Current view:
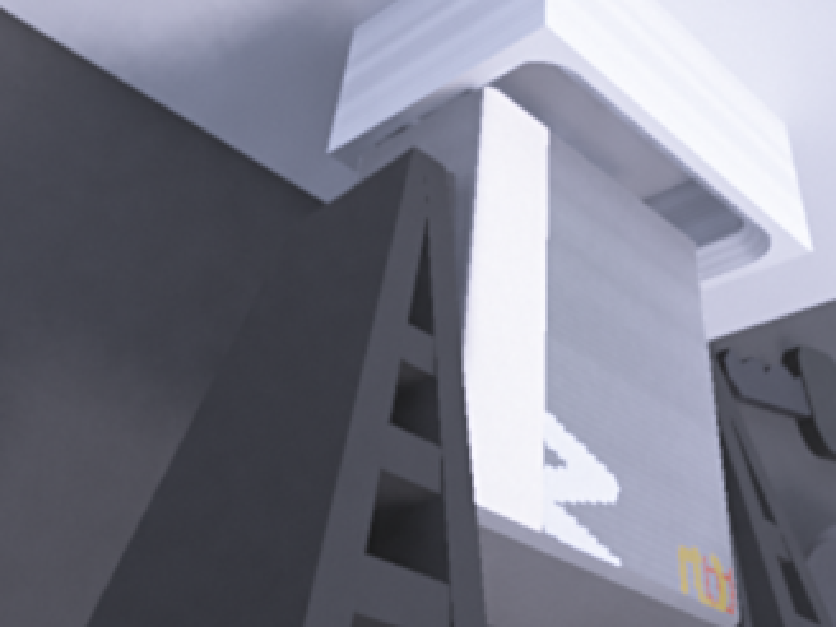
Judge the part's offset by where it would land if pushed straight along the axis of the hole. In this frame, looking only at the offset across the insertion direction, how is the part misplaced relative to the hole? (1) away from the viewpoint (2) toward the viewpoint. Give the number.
2

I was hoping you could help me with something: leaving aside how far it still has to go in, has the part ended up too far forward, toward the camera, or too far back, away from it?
forward

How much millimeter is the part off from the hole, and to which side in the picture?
4 mm to the left

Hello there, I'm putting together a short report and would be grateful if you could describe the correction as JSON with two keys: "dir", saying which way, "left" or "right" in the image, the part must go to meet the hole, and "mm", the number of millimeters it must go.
{"dir": "right", "mm": 4}

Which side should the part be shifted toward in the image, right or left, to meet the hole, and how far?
Right, 4 mm
